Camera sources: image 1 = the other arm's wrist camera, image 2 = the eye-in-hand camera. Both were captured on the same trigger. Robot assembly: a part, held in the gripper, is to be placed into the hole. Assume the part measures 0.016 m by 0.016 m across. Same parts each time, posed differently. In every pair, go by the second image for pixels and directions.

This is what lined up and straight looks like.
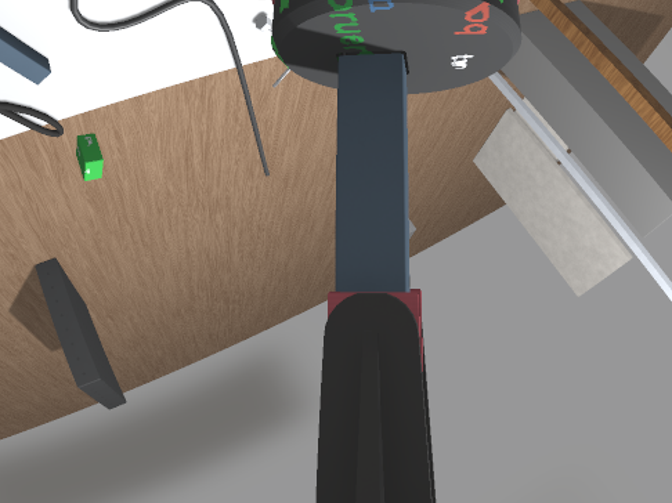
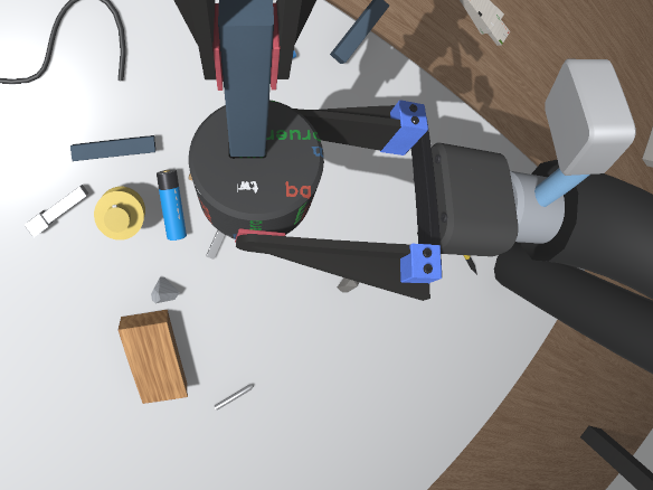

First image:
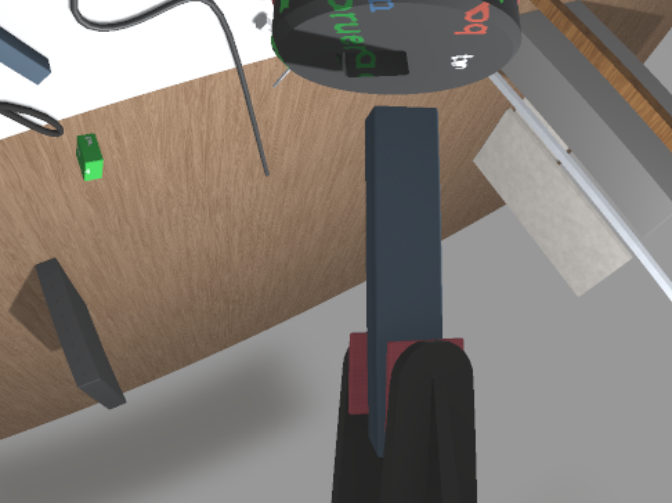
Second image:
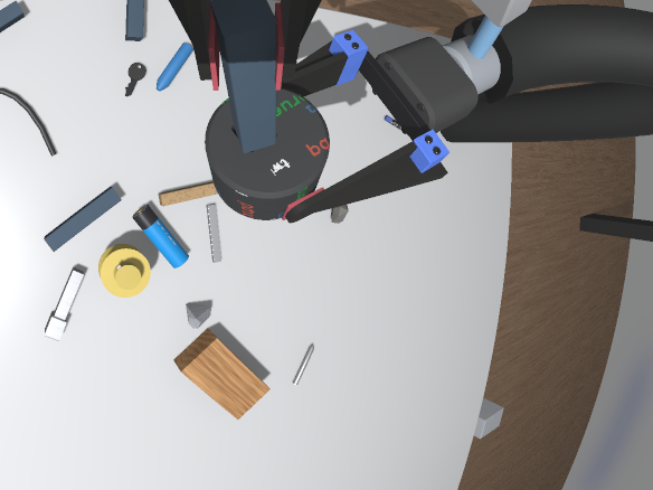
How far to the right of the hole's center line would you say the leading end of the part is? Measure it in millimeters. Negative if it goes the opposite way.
0.3
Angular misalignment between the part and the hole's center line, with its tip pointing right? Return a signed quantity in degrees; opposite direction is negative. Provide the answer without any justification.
2
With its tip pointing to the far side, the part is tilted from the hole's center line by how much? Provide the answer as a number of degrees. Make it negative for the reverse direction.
2
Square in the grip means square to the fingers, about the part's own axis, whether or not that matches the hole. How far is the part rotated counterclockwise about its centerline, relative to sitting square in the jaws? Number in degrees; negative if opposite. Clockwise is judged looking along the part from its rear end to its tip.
17
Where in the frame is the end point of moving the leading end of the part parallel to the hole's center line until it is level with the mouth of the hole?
(254, 145)
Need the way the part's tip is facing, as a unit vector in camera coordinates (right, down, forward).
[0.07, 0.32, 0.94]
